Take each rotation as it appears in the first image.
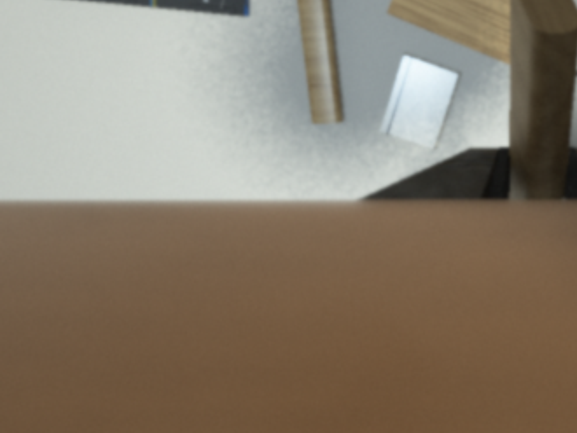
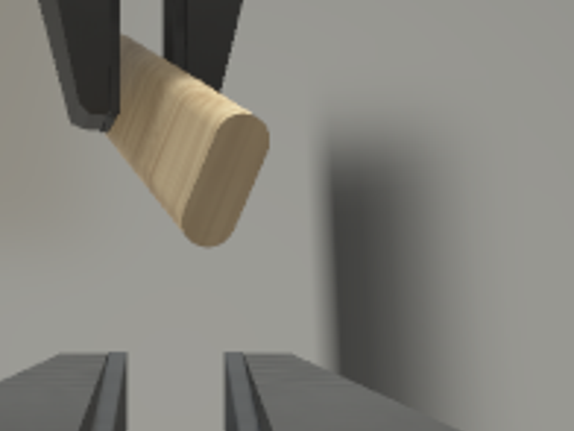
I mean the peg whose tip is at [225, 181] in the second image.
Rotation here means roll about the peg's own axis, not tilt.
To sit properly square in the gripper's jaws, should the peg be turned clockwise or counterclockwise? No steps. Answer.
clockwise

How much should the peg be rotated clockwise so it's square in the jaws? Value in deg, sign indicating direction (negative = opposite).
15
